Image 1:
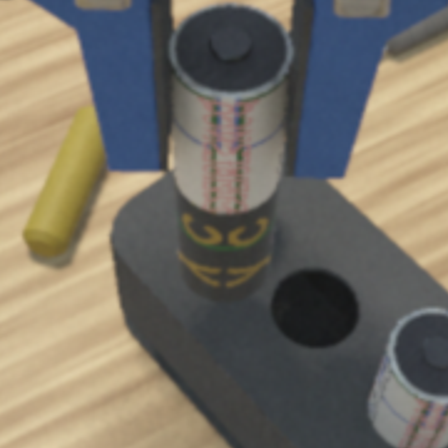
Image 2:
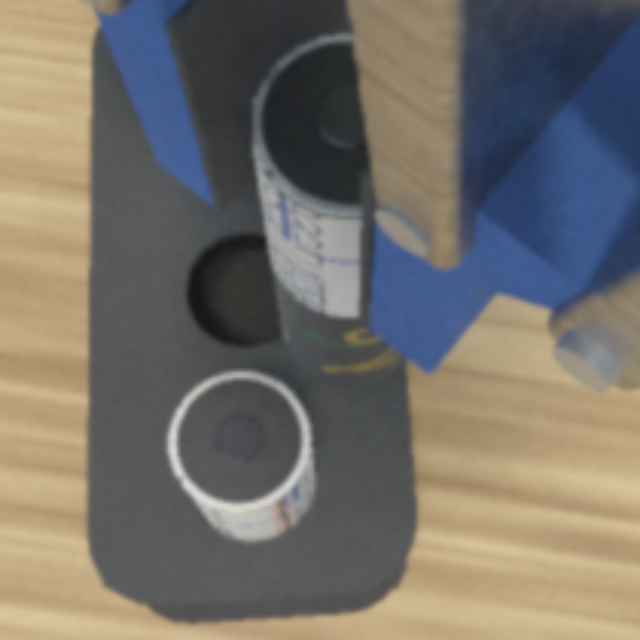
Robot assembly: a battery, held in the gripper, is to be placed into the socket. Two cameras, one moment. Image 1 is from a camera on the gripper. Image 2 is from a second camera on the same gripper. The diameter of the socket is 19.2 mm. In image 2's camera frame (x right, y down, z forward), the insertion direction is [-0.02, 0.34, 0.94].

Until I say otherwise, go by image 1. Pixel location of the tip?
(224, 261)
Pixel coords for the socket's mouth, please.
(315, 307)
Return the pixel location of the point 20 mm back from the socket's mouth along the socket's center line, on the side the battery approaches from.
(324, 262)
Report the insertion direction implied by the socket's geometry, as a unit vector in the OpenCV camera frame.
[-0.02, 0.57, 0.82]
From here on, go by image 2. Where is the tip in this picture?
(348, 323)
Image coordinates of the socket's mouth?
(246, 288)
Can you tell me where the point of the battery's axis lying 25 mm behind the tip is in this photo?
(349, 264)
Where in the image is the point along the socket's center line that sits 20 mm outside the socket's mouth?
(236, 244)
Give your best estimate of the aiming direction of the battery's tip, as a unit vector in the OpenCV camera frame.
[-0.02, 0.34, 0.94]
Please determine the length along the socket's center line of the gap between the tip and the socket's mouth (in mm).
21
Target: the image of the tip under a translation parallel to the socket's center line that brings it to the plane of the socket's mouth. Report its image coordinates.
(348, 361)
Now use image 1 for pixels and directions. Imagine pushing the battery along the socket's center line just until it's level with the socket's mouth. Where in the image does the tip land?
(222, 308)
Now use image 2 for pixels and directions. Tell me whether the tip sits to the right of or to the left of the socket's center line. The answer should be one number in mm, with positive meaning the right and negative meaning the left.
+14
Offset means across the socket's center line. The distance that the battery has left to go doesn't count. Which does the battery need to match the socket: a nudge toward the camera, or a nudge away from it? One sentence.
It needs a nudge away from the camera.
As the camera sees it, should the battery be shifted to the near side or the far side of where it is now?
the far side
